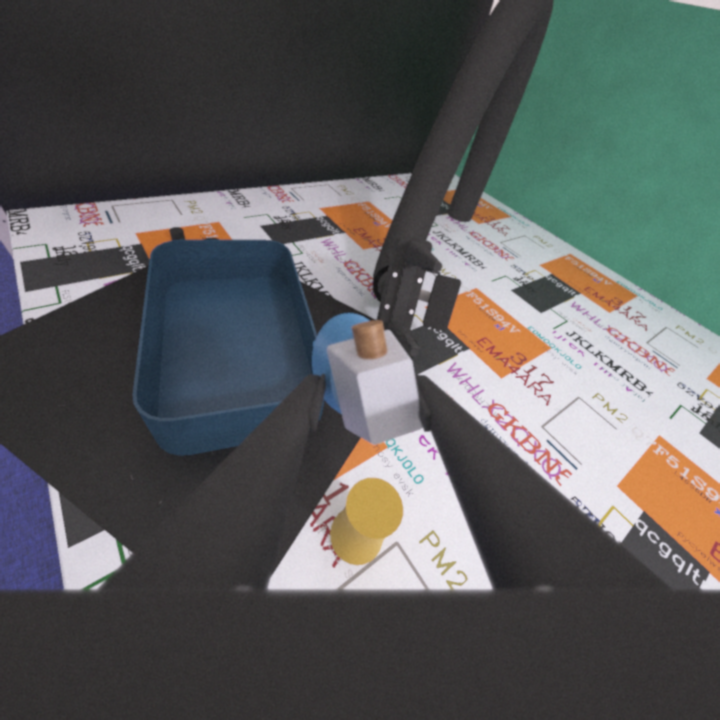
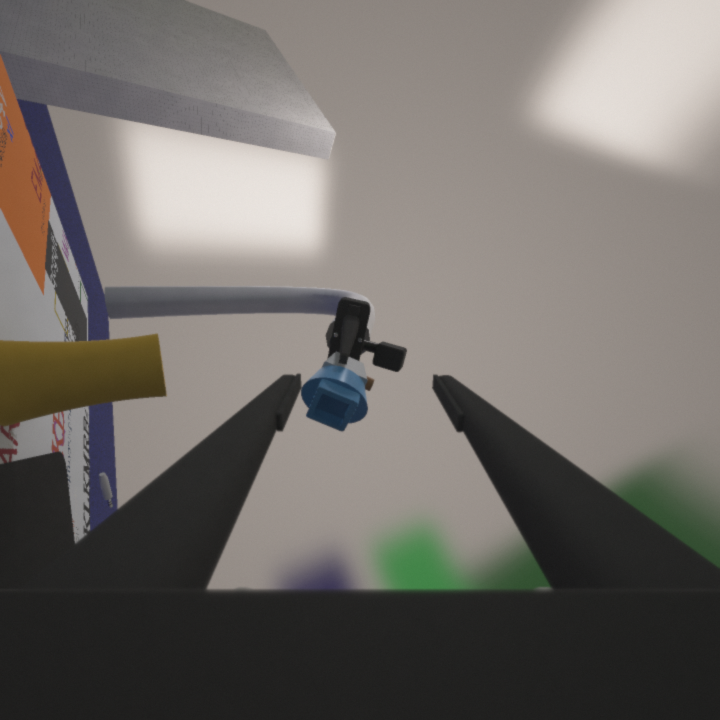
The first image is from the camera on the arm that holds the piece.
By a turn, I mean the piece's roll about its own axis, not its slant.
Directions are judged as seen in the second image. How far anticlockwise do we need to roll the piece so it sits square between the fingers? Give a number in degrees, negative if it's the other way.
12
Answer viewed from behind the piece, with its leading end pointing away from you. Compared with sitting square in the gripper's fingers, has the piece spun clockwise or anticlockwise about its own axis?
Anticlockwise
